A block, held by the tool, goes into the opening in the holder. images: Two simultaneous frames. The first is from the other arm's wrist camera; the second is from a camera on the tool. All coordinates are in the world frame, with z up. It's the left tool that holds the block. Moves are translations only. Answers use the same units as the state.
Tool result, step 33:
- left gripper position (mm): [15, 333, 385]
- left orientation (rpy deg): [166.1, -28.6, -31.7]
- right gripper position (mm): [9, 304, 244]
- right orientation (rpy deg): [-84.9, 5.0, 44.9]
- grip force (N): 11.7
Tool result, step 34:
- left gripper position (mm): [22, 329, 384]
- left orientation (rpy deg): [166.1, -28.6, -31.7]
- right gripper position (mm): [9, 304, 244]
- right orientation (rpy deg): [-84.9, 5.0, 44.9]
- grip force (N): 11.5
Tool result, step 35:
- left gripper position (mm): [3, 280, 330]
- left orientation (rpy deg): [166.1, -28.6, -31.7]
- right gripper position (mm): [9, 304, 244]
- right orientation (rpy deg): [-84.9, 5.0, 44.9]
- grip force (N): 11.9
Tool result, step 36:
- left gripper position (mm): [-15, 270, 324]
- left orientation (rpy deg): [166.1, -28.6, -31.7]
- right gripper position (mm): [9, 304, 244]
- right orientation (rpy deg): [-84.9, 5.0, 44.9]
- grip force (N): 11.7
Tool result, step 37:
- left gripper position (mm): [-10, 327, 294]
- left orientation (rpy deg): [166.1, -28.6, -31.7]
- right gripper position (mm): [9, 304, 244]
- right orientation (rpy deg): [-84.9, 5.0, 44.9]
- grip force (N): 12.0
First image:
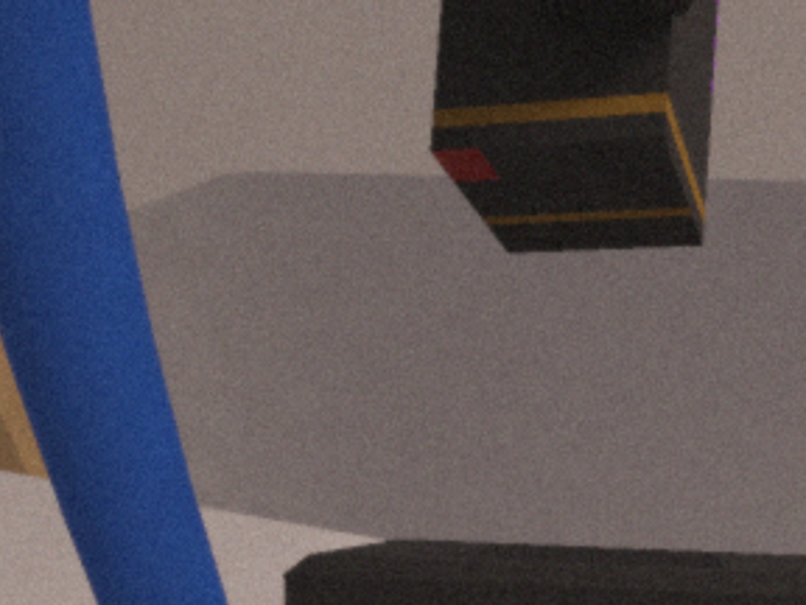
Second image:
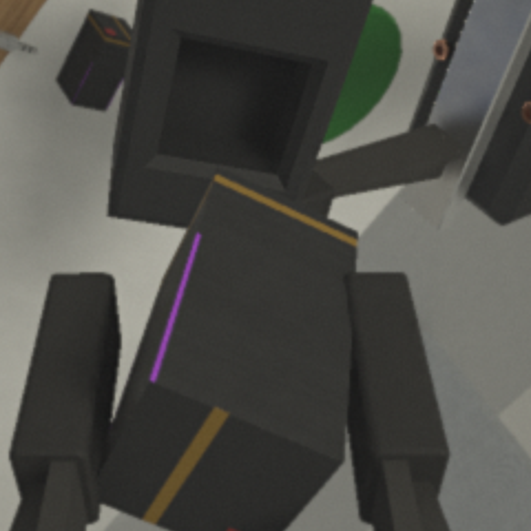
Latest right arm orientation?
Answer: [-84.9, 5.0, 44.9]

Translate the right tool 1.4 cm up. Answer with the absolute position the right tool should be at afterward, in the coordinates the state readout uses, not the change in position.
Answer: [9, 304, 258]

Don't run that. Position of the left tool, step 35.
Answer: [3, 280, 330]
